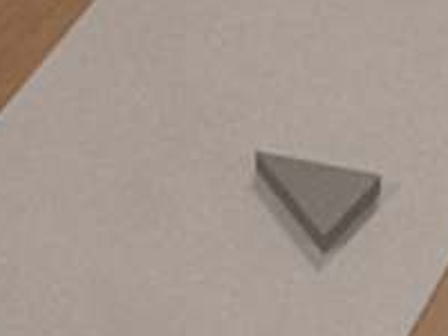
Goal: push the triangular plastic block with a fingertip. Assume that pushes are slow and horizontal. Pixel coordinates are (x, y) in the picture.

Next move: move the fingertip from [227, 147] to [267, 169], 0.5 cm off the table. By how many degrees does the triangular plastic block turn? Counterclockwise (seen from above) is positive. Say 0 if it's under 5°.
0
